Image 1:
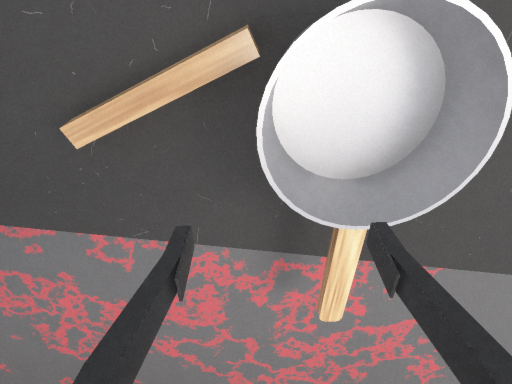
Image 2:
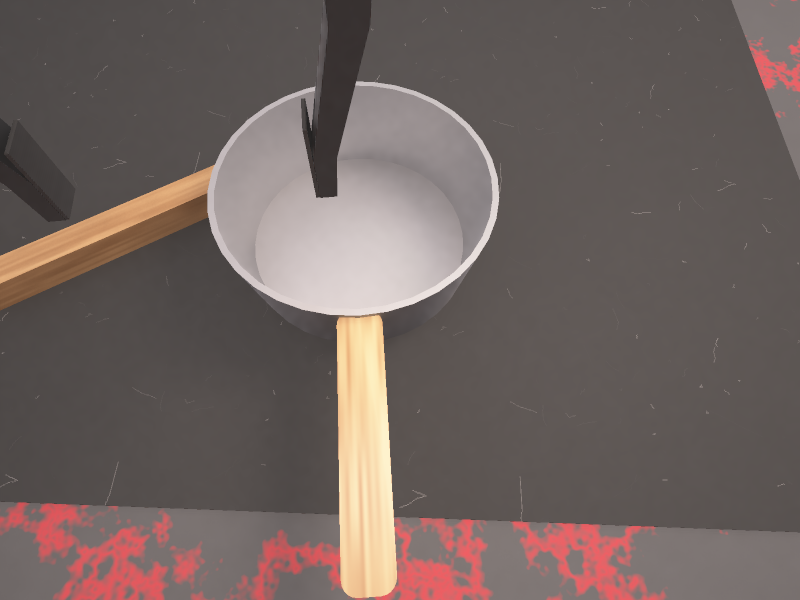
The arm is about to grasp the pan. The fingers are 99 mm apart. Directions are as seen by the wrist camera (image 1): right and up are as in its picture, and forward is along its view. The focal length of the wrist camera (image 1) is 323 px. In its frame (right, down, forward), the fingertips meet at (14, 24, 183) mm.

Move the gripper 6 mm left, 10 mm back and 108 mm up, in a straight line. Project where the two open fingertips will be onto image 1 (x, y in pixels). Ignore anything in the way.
(178, 35) and (363, 32)

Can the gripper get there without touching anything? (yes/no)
yes

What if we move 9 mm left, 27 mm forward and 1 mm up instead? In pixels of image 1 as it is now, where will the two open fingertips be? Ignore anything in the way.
(186, 229) and (339, 226)

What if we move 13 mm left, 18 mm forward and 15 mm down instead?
(177, 257) and (336, 254)

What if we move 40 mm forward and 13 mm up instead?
(204, 209) and (348, 206)

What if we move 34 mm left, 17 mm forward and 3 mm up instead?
(143, 227) and (303, 224)
